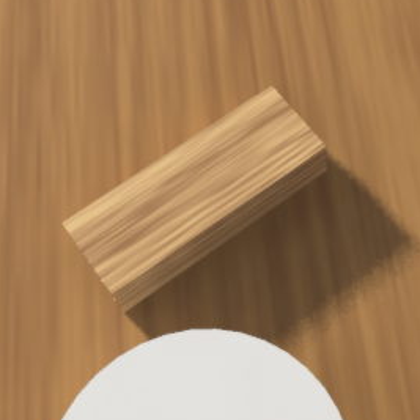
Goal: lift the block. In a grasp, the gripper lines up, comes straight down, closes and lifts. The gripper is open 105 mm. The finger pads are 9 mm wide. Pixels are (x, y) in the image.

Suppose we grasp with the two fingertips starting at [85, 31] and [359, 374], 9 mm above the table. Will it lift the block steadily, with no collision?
Yes
